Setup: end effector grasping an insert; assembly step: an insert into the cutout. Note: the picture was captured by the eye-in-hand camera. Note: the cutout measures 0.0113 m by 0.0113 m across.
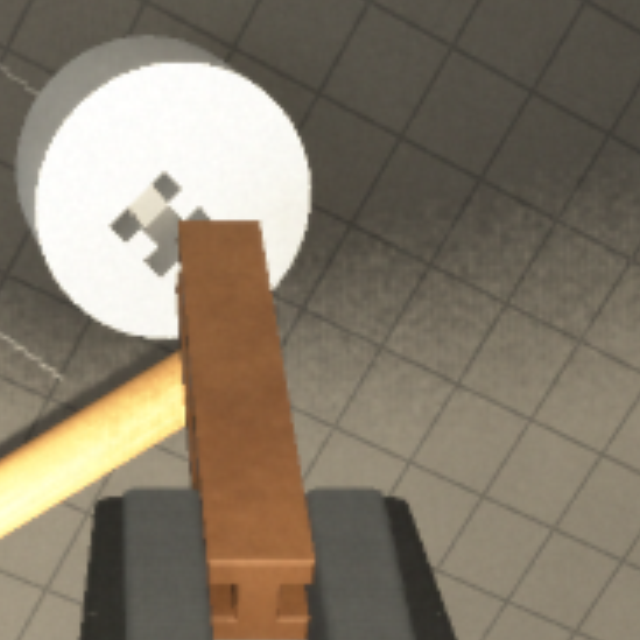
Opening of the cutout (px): (162, 225)
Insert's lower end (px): (217, 255)
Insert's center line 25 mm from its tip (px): (229, 361)
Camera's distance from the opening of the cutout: 25.4 cm
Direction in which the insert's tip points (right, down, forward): [0.01, -0.62, 0.79]
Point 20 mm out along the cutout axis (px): (191, 262)
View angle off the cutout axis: 18 degrees

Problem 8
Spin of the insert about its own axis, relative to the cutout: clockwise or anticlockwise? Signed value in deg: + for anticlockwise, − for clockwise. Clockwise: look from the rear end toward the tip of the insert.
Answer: -43

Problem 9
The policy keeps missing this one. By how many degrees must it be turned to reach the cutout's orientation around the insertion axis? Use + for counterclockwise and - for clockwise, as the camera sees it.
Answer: 43°

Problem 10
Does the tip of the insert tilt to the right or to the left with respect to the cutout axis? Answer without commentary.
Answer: Right

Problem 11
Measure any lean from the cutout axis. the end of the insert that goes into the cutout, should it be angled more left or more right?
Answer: left

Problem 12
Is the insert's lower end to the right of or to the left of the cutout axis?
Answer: Right

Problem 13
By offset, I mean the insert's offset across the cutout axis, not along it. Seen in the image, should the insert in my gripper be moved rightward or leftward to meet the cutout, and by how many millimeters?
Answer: Leftward, 2.0 mm

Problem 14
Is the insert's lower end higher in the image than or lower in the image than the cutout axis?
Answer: Higher

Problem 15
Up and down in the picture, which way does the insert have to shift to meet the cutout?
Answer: Down

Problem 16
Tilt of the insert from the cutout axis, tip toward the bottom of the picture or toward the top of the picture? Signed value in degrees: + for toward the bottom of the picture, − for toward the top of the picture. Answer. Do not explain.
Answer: -14

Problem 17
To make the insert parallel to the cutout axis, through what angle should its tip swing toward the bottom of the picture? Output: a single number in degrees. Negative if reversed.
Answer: 14
